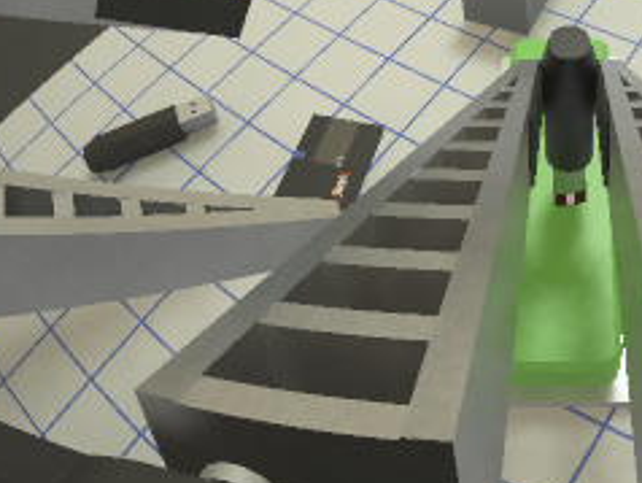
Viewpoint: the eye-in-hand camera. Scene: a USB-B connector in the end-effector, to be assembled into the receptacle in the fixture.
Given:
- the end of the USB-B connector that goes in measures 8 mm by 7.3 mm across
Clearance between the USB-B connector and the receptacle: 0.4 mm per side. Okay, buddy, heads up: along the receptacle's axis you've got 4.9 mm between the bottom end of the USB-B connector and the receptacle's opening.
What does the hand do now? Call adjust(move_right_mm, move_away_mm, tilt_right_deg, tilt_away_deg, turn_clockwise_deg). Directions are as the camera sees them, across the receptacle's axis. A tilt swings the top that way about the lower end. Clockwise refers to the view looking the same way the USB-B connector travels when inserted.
adjust(0.4, 0.1, 0, 0, 0)

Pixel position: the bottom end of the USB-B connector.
(568, 180)

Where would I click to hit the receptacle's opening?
(570, 191)

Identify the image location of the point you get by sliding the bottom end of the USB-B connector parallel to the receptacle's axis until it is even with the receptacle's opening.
(568, 191)

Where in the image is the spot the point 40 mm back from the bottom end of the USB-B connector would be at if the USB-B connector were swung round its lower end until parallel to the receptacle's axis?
(568, 67)
